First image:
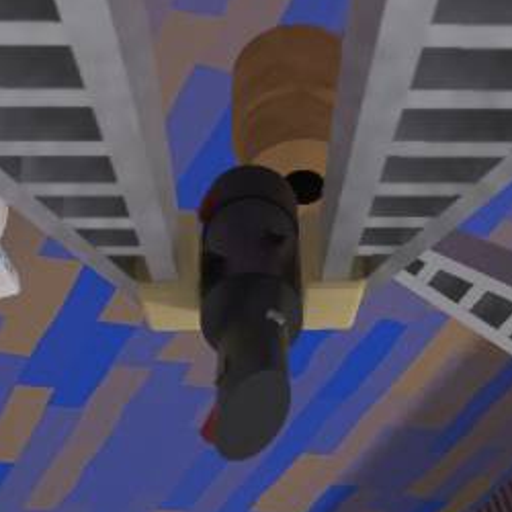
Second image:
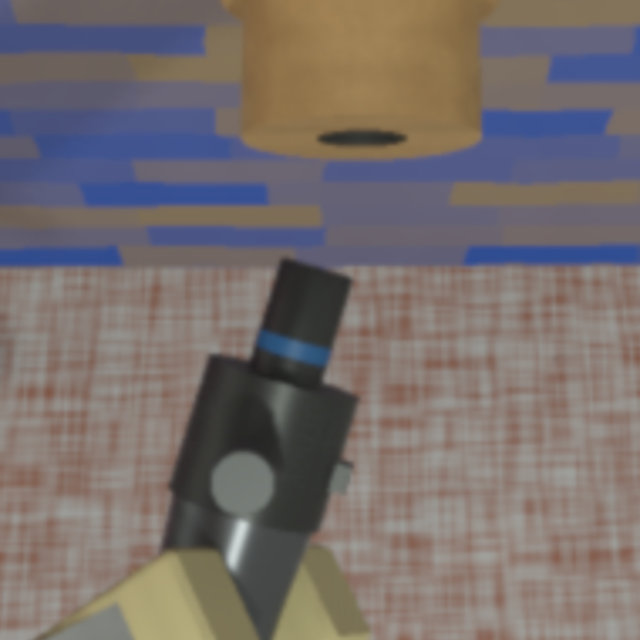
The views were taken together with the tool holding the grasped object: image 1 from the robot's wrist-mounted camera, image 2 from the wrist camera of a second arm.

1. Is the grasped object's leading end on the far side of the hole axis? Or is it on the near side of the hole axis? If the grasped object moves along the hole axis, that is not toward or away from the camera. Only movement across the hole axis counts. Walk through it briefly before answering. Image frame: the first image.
The first image: tip at (251,184), hole at (303,187)
The second image: tip at (317,267), hole at (362,138)
Let g be the gap along the axis, d the offset away from the first image's camera, and s the offset to the right in the first image
s ≈ -6.7 mm
In the first image it looks -0.7 mm out along the axis: 0.65 g + 0.76 d + 0.02 s = -0.7
In the second image it looks 9.0 mm out along the axis: 0.98 g - 0.09 d - 0.17 s = 9.0
Solving: g = 7.4 mm, d = -7.1 mm
Final answer: Near side

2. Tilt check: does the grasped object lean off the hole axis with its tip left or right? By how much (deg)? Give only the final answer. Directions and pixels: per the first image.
1° left

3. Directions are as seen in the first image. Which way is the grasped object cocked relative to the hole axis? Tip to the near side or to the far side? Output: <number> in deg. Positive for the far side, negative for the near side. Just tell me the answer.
19
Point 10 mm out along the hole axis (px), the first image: (305,239)
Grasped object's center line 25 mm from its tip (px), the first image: (251,270)
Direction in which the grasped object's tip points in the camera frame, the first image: [-0.05, -0.51, 0.86]
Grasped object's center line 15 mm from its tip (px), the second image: (254,474)
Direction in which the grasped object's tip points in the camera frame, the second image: [0.29, -0.95, 0.09]
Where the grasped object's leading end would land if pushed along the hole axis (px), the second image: (317,163)
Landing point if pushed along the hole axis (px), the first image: (250,145)

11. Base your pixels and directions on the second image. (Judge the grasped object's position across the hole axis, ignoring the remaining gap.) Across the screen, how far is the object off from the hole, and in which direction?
3.0 mm to the left

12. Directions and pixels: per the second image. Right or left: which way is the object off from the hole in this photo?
It's off to the left.

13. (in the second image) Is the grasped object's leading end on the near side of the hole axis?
No

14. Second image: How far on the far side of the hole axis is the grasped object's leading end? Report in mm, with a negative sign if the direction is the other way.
9.3
